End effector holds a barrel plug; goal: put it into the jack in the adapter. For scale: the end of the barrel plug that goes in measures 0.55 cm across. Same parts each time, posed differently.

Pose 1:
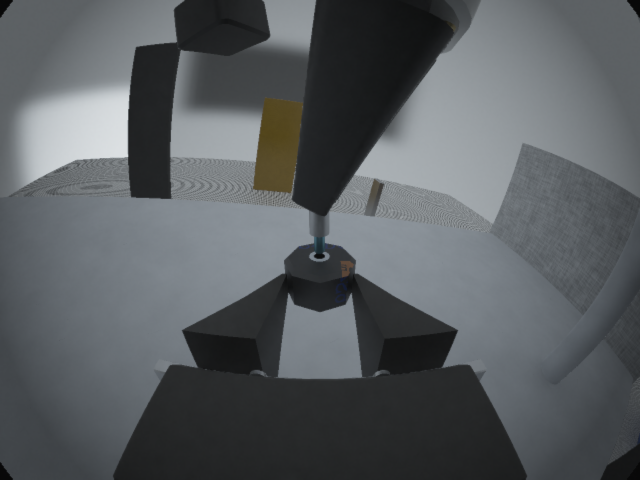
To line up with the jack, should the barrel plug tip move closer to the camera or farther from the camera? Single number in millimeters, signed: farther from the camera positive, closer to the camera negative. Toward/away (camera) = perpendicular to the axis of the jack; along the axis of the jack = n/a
0
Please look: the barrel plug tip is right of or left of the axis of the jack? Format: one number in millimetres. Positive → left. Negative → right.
0

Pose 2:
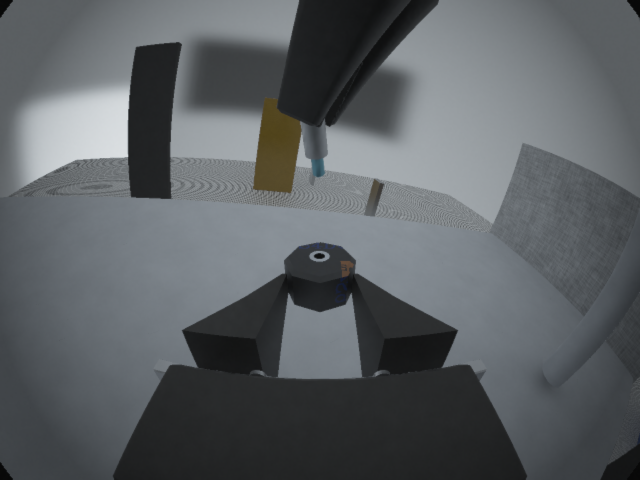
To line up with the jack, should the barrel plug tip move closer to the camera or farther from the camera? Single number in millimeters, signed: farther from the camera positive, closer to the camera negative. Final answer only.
-2
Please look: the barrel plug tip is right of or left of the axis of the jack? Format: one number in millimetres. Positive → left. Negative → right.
0

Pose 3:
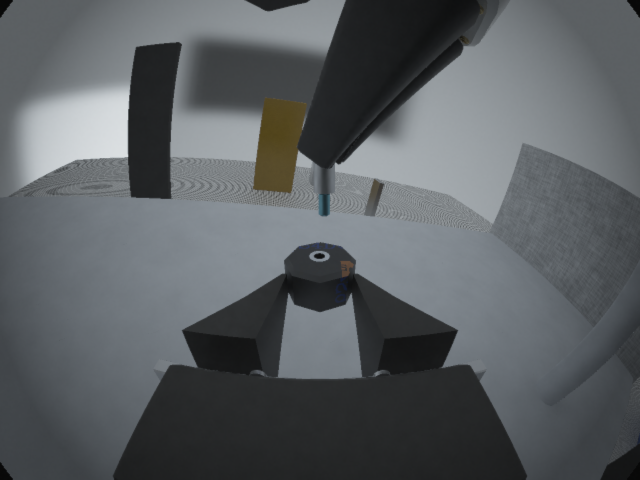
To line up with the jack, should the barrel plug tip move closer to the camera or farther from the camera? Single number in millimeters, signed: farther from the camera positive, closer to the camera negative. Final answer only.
+1
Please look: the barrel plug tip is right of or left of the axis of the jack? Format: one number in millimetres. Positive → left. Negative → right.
-2

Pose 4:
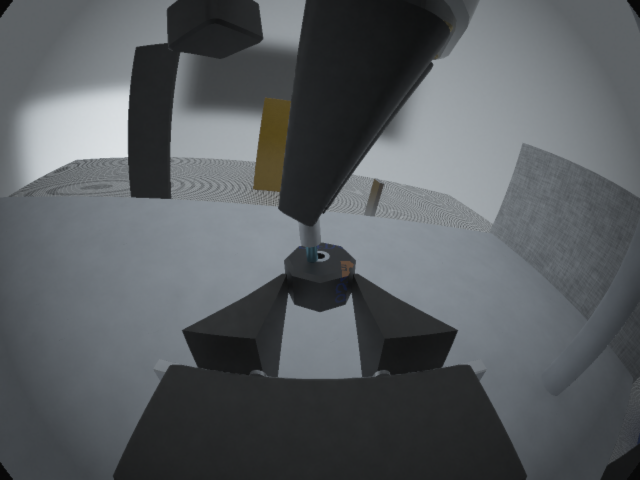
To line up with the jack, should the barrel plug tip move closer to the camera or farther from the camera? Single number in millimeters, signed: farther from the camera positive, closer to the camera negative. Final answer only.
+5
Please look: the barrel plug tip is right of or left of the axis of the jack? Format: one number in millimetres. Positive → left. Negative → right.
+3
